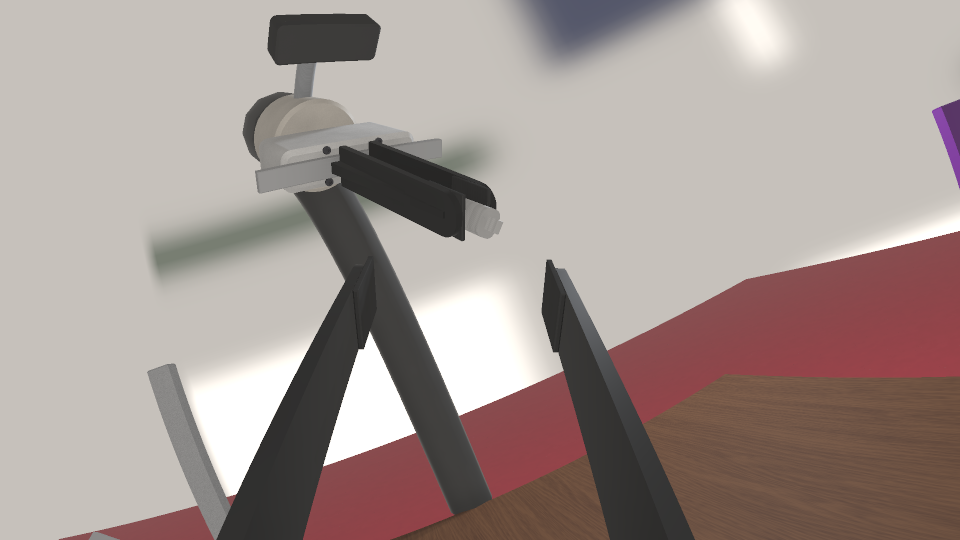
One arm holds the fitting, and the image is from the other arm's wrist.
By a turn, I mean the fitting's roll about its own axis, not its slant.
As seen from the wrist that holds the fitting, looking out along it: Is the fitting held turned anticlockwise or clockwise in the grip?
Anticlockwise
